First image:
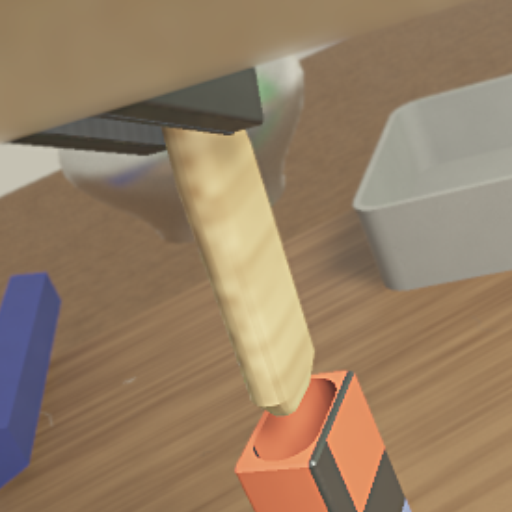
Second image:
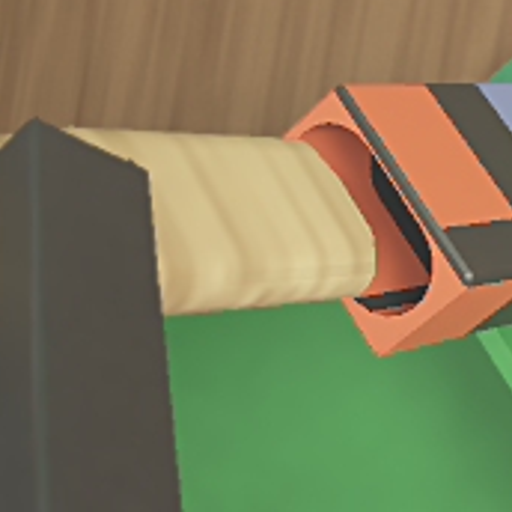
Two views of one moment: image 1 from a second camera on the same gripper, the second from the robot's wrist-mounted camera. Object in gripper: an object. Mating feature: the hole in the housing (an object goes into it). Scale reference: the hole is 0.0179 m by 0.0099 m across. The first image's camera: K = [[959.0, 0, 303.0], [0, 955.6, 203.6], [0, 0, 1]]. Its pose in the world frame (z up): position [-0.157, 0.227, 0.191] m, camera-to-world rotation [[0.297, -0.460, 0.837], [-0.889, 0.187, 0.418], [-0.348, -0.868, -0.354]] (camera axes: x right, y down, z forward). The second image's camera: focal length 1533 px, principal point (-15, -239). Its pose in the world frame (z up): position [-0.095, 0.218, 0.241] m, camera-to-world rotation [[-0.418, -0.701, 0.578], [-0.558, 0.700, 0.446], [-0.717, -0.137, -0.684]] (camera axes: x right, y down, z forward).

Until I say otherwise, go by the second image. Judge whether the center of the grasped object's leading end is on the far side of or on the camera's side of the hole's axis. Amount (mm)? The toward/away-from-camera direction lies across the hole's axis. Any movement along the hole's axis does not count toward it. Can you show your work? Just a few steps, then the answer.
The second image: leading end at (339, 215), hole at (356, 217)
The first image: leading end at (290, 396), hole at (295, 417)
Let g be the gap along the axis, d the offset away from the second image's camera, and s the offset downward in the second image
s ≈ -0.3 mm
In the second image it looks 1.5 mm out along the axis: 0.55 g + 0.84 d = 1.5
In the first image it looks 2.8 mm out along the axis: 0.85 g + 0.46 d - 0.27 s = 2.8
Solving: g = 3.5 mm, d = -0.5 mm
=> 0.5 mm to the camera's side
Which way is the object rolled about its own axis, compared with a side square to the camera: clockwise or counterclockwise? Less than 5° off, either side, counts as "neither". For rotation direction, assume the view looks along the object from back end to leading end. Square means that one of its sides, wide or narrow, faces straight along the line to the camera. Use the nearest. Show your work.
Across its leading end, its midline runs from (313, 173) to (365, 259)
Square to the camera, that would run from (334, 165) to (343, 266)
So it's rolled about 31° counterclockwise
=> Counterclockwise
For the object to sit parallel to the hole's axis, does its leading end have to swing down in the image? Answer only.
No
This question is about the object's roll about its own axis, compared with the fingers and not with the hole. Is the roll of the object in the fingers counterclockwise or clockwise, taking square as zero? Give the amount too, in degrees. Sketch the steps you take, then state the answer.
Across its leading end, its midline runs from (313, 173) to (365, 259)
Square in the fingers, that would run from (314, 173) to (365, 259)
So it's rolled about 1° counterclockwise
=> 1° counterclockwise
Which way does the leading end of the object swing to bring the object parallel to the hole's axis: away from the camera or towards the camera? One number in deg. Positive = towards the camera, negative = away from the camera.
5
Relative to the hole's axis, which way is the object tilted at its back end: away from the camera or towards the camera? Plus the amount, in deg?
5° towards
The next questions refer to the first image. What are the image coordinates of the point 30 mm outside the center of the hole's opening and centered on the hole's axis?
(214, 234)
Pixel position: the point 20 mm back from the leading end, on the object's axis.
(250, 274)
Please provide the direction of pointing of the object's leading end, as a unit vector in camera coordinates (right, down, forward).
[0.26, 0.88, 0.40]
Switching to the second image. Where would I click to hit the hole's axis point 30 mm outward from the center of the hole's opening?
(139, 243)
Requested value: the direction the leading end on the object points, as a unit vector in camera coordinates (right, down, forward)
[0.65, 0.20, 0.73]
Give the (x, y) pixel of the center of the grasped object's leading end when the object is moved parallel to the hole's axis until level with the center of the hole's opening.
(361, 213)
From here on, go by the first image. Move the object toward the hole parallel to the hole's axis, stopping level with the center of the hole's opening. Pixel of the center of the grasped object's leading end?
(299, 416)
